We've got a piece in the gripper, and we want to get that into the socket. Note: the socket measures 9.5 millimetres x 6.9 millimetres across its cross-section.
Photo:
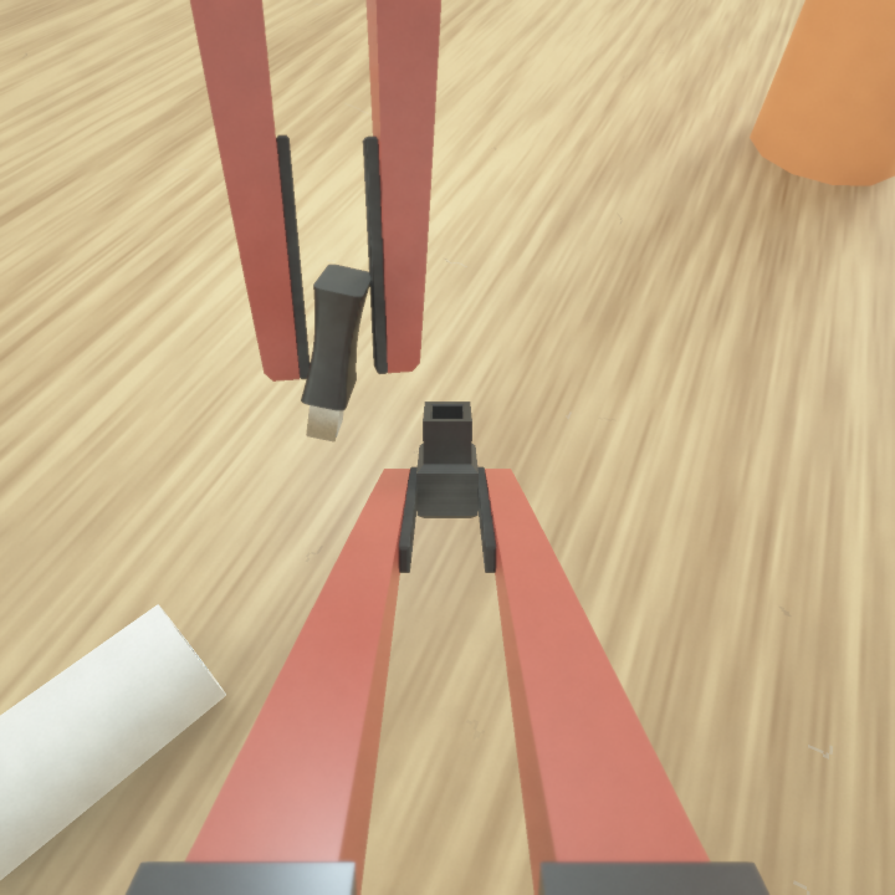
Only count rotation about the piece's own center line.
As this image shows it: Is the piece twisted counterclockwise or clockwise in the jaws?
clockwise
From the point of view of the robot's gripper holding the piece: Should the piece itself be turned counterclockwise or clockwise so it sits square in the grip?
counterclockwise
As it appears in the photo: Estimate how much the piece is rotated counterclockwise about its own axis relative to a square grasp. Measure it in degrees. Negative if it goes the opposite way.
-15
